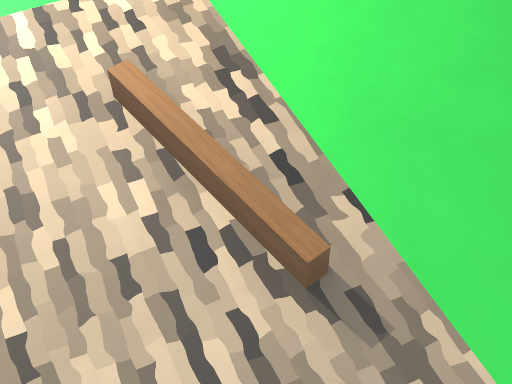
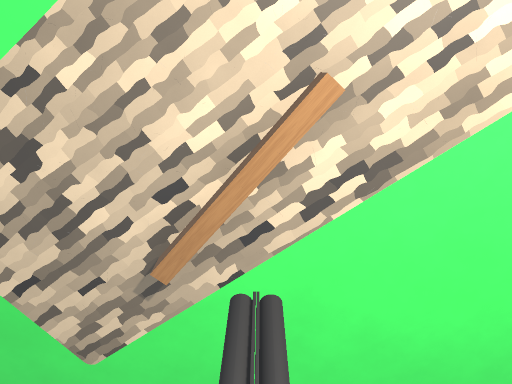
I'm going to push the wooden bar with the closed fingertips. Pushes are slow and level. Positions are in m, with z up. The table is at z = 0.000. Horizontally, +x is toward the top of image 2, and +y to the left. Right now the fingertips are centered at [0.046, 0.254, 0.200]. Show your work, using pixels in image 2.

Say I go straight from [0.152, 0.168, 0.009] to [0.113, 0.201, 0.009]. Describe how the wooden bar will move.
Center of mass: [237, 187]
Path: [364, 41] to [321, 91]
The line of the push goes through the center of mass.
That leaves almost no lever to turn it.
Answer: It slides along with almost no turn.
